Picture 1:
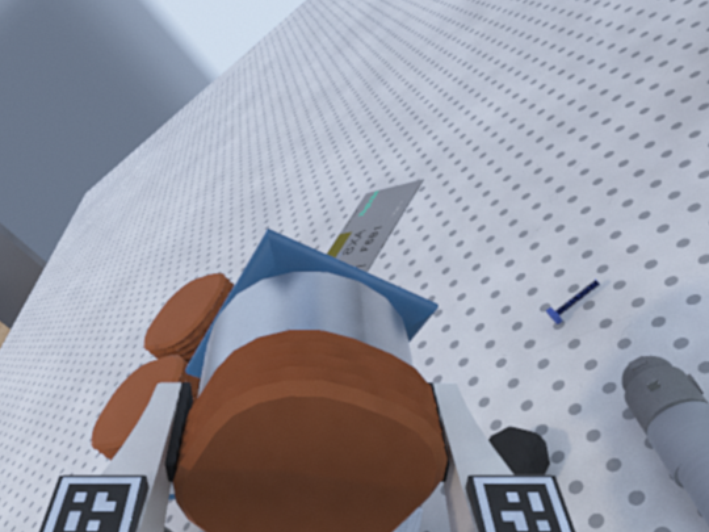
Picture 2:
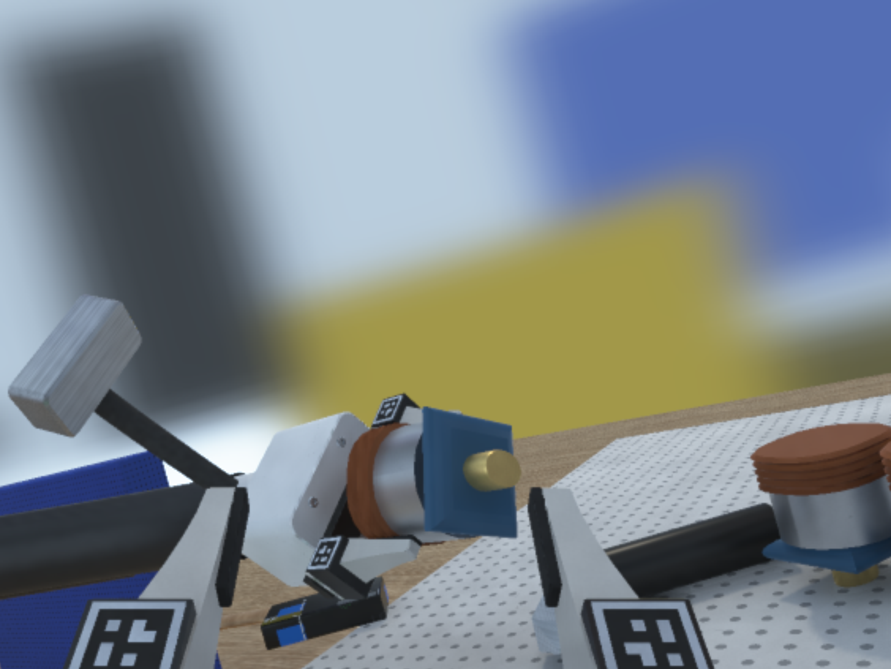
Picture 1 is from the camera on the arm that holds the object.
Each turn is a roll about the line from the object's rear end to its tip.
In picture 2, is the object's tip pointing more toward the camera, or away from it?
Toward
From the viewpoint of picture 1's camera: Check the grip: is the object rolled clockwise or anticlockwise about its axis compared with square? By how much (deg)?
28° clockwise
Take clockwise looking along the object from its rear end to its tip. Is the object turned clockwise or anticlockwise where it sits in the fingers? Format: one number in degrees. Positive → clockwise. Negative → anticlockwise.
28
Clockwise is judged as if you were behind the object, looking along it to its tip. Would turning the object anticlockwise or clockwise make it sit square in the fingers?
Anticlockwise
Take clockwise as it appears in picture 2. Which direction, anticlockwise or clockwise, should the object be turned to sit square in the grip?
Clockwise
